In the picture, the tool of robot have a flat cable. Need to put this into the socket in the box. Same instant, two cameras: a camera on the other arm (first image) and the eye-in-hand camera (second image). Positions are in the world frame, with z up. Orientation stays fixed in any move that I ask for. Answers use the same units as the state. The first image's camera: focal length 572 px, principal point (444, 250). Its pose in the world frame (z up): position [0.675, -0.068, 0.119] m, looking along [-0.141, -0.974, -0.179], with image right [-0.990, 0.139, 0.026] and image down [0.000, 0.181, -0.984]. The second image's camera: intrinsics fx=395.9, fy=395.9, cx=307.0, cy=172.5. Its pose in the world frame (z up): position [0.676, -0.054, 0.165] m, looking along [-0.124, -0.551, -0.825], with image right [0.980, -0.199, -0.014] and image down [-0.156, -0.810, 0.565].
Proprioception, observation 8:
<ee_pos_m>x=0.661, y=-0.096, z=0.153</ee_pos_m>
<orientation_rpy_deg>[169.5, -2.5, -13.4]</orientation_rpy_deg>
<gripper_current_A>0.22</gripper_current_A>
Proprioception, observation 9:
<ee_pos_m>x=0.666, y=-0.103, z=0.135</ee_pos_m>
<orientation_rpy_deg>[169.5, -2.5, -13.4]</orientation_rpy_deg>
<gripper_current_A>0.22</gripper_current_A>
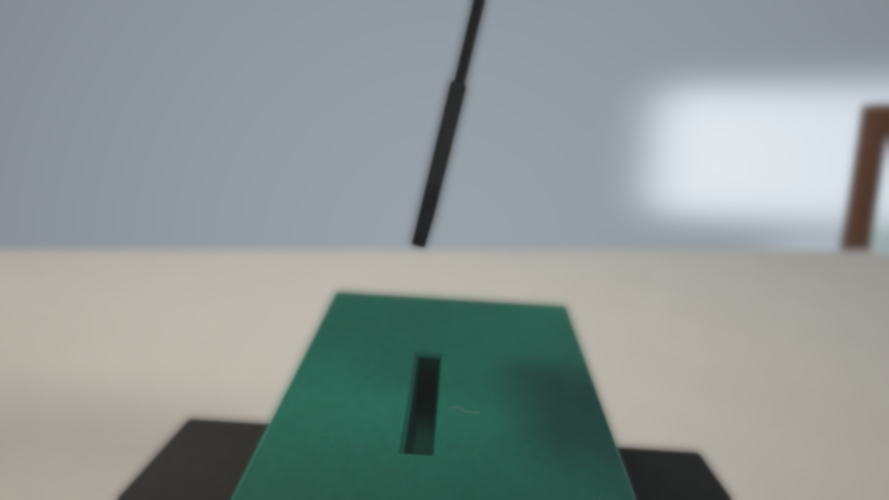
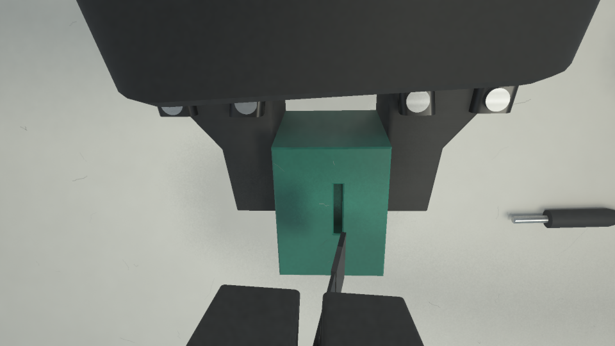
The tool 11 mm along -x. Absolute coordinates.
x=0.655, y=-0.103, z=0.135
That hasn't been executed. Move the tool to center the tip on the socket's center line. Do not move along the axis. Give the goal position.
x=0.666, y=-0.100, z=0.134
